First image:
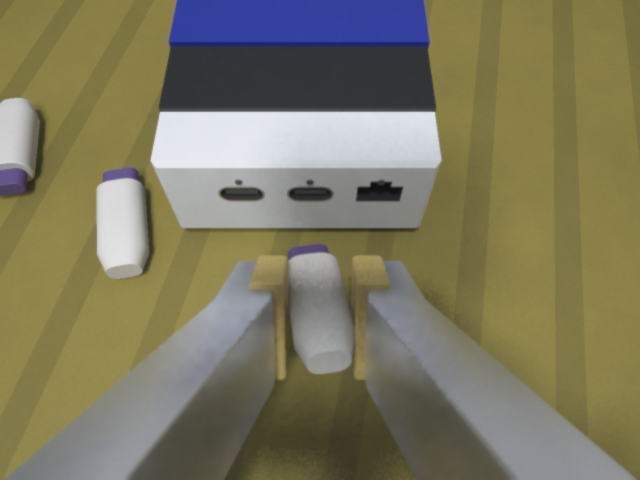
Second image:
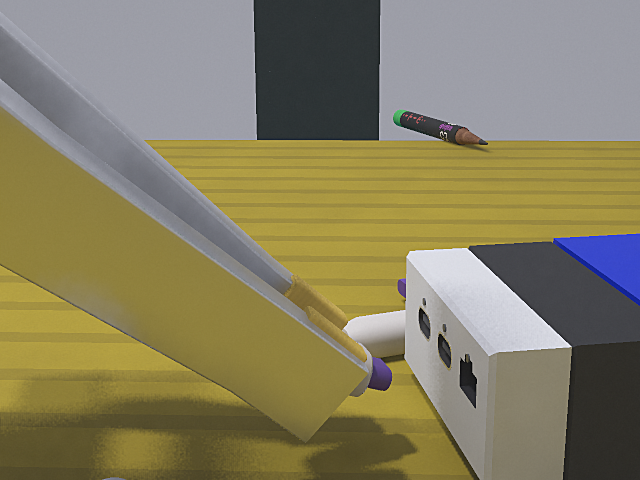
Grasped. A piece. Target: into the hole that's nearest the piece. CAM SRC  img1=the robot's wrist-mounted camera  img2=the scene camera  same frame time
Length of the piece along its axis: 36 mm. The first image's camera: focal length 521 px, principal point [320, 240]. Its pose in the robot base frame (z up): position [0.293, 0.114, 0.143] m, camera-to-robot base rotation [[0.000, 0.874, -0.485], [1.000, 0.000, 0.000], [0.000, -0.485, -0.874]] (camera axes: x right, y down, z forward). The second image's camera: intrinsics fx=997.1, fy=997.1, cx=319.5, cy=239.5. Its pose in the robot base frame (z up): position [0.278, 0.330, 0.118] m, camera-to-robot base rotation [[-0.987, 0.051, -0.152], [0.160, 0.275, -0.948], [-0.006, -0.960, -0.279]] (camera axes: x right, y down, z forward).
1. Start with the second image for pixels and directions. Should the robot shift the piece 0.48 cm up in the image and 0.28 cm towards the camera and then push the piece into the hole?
Not yet. Swing the piece's rear end 14.0 degrees down in the image and 16.1 degrees away from the camera, pivoting on its leading end. Then make that move, and slide it straight in.
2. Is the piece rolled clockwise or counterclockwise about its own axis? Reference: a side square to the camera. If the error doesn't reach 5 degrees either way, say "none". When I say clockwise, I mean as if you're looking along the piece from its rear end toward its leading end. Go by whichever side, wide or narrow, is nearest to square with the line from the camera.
clockwise
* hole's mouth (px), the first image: [310, 194]
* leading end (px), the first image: [307, 252]
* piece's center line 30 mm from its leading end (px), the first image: [325, 340]
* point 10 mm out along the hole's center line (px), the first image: [310, 225]
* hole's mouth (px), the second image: [444, 350]
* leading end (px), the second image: [382, 374]
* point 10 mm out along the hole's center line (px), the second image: [404, 353]
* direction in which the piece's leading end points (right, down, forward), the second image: [0.90, 0.23, 0.37]
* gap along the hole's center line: 1.52 cm
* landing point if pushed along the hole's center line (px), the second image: [443, 370]
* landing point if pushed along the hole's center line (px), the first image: [308, 204]
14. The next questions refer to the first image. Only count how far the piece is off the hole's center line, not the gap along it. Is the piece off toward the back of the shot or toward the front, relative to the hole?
Toward the back
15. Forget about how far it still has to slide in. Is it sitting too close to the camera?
No
